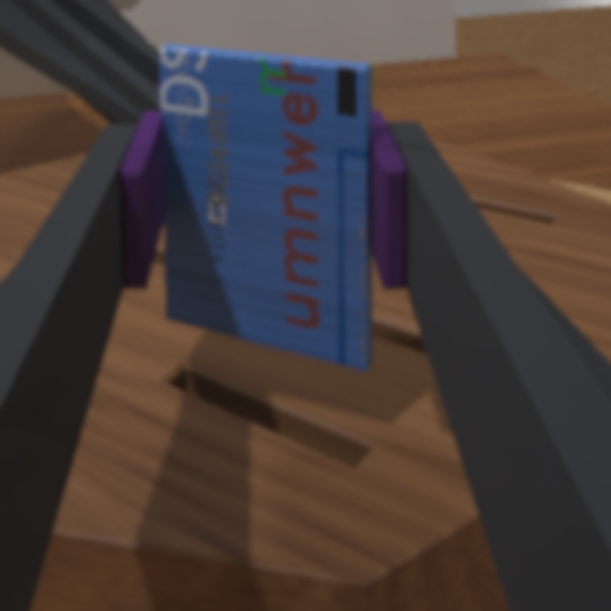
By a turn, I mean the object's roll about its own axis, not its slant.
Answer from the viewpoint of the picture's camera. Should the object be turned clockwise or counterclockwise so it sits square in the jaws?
Counterclockwise

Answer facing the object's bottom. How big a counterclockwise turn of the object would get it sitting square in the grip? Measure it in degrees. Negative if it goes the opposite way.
-24
